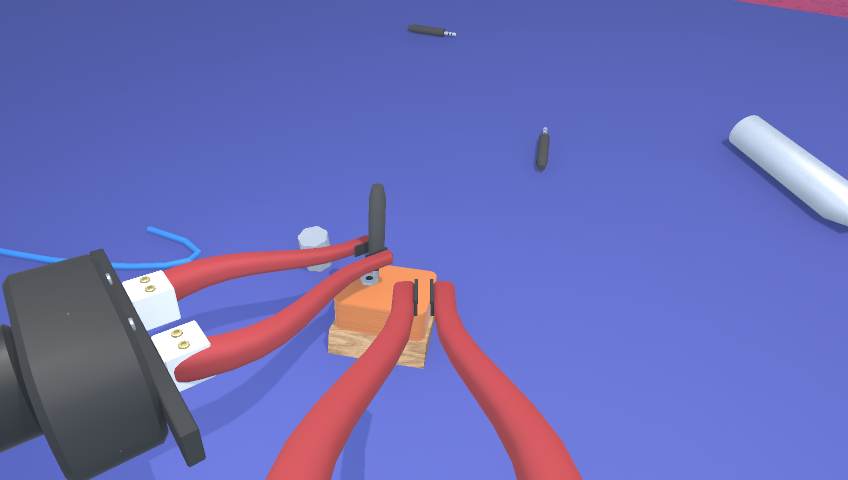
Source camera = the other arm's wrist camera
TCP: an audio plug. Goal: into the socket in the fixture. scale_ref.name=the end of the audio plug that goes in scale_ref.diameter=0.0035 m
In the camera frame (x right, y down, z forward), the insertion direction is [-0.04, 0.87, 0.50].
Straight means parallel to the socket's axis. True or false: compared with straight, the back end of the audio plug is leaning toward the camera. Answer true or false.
true

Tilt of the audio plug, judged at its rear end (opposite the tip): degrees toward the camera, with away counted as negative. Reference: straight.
2°

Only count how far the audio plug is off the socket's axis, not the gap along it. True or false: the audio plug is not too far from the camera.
False

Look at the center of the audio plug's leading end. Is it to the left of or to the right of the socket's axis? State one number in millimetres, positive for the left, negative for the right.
-3.6

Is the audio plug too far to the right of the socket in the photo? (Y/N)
Y

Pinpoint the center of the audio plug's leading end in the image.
(375, 275)

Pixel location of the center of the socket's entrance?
(369, 278)

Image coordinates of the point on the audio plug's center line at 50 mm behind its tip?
(377, 195)

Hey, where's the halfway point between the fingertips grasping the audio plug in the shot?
(381, 248)

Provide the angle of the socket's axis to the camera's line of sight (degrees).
56 degrees

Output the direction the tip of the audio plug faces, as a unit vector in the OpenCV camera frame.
[-0.07, 0.85, 0.52]

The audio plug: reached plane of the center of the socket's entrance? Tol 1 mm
Yes

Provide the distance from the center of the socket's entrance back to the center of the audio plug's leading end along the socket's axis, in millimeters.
0.2 mm

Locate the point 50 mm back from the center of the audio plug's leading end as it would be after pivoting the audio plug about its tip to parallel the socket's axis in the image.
(375, 194)

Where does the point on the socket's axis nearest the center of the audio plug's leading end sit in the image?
(369, 277)

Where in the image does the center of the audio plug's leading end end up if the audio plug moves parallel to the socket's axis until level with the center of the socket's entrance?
(375, 275)
